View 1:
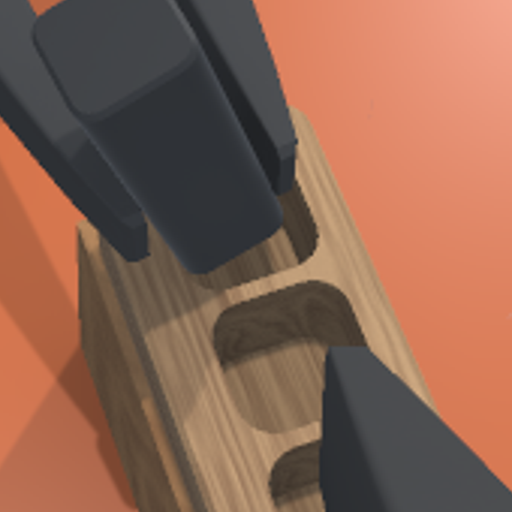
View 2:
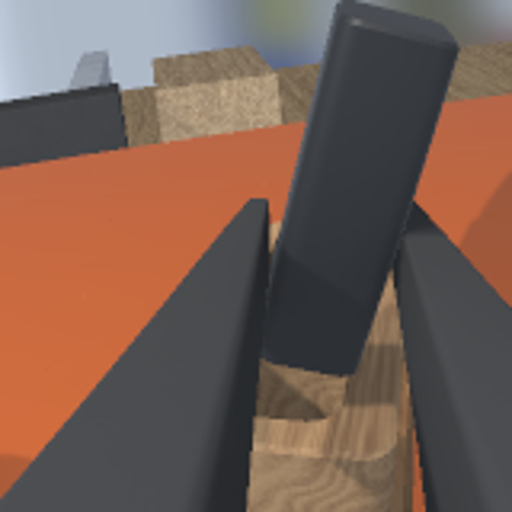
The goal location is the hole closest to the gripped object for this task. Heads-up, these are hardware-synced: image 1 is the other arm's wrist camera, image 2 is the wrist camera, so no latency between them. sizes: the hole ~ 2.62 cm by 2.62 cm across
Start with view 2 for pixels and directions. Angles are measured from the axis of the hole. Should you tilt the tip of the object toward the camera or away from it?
toward
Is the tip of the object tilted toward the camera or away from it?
away
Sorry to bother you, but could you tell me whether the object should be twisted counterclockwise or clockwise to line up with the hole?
Clockwise
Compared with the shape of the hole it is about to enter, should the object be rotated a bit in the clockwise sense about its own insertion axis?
Yes
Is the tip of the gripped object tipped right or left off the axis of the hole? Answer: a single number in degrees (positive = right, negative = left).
-14
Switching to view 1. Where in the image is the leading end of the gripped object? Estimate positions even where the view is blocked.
(216, 210)
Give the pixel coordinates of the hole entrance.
(238, 217)
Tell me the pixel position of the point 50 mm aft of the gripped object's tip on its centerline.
(142, 88)
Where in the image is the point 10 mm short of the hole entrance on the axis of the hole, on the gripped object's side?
(239, 192)
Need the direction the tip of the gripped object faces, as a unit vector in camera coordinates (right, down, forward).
[0.27, 0.29, 0.92]
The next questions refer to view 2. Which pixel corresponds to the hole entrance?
(283, 378)
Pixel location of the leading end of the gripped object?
(306, 342)
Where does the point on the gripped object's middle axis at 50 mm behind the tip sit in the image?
(372, 110)
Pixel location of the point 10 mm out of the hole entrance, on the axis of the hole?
(281, 338)
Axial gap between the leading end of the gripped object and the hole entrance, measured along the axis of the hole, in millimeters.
8.6 mm
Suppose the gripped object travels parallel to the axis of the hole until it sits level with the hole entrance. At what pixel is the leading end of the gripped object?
(306, 376)
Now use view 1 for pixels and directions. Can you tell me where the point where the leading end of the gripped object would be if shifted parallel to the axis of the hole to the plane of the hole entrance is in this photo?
(216, 231)
